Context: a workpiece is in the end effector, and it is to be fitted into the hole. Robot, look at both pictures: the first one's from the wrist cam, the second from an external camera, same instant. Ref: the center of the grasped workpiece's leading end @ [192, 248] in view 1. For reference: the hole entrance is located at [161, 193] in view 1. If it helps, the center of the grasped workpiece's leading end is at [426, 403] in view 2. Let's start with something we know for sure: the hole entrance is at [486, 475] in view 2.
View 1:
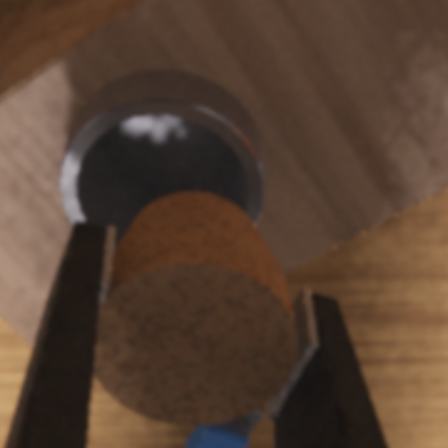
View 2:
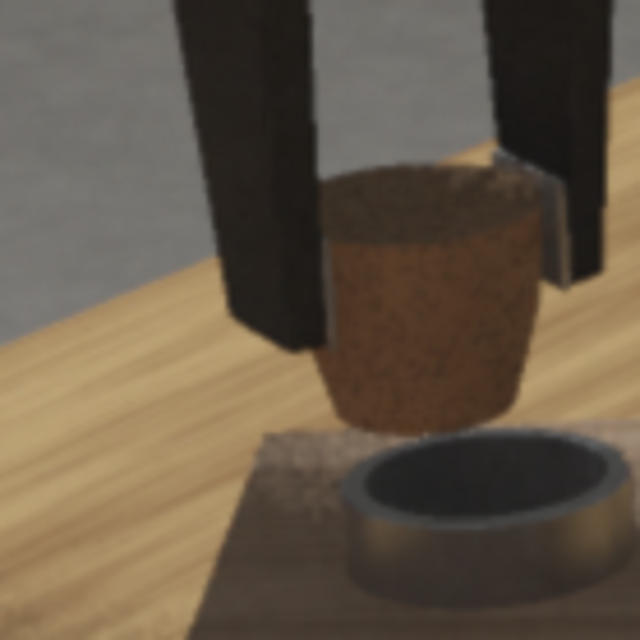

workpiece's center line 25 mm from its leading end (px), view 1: [192, 337]
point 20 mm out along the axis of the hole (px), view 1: [155, 257]
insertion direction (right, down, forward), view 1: [0.03, -0.64, 0.77]
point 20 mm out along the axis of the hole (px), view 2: [477, 334]
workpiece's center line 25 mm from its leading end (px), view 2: [413, 226]
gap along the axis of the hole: 11.4 mm
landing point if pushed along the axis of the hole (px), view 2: [432, 483]
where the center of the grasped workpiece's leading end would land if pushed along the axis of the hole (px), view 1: [194, 212]
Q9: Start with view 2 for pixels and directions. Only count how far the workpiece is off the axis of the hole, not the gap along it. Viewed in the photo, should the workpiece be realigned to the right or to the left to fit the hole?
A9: Right
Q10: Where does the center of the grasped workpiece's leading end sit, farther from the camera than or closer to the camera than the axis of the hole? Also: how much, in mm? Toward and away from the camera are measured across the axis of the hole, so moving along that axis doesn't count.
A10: closer, 1.7 mm
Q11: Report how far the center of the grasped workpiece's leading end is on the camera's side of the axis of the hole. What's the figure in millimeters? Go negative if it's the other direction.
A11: 1.7
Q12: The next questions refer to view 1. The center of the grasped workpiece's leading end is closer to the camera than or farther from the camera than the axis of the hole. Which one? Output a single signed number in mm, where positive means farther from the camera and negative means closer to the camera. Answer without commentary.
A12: 3.8
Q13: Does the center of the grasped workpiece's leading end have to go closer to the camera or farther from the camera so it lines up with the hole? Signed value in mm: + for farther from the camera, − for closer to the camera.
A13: -3.8
